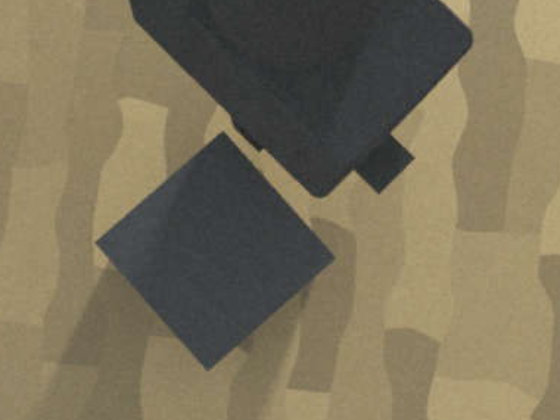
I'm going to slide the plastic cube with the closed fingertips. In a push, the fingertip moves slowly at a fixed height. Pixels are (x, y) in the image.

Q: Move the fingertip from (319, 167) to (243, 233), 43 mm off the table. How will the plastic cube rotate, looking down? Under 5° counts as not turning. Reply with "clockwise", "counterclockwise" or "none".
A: none
